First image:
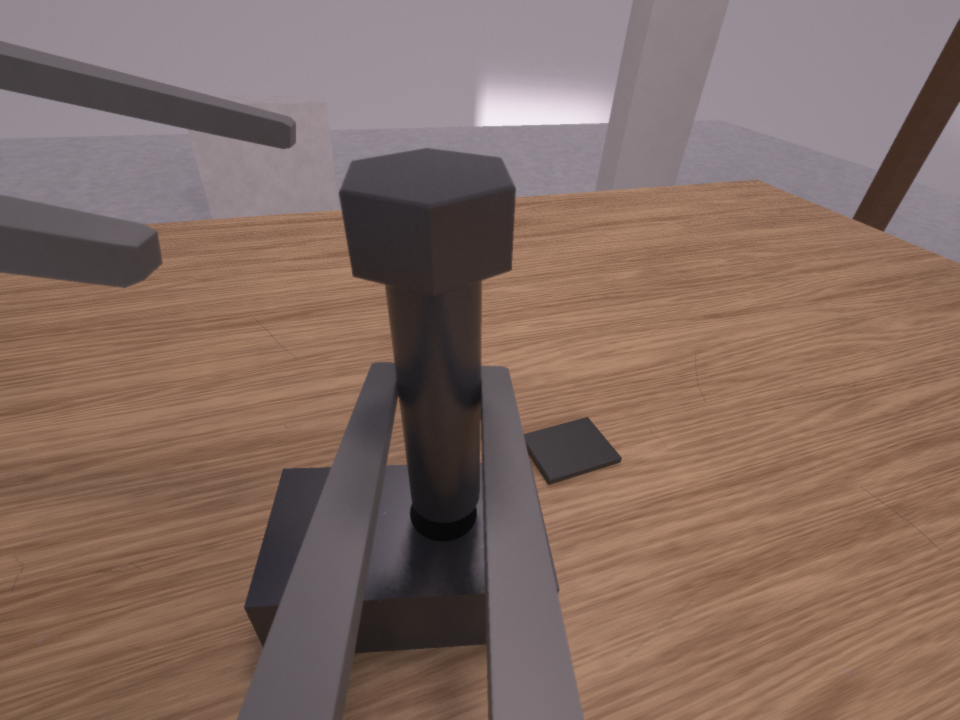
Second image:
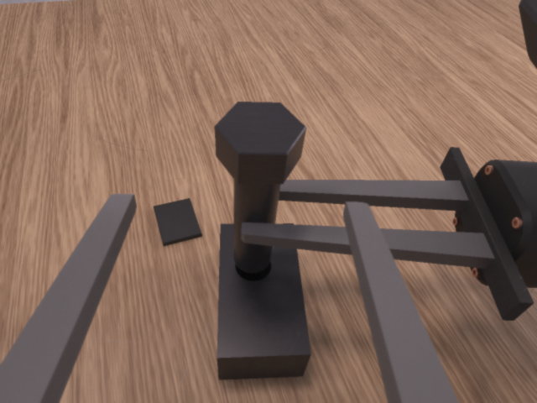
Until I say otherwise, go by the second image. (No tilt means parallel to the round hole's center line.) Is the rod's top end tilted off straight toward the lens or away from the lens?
Toward the lens, 2.9 degrees.
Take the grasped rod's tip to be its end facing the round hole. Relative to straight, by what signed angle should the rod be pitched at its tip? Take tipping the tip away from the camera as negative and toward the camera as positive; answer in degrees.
+2.9°
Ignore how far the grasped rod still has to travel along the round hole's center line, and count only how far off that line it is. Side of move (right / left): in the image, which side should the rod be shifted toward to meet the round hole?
Right
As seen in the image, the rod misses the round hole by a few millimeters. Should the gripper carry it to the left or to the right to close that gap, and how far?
To the right, 1.0 mm
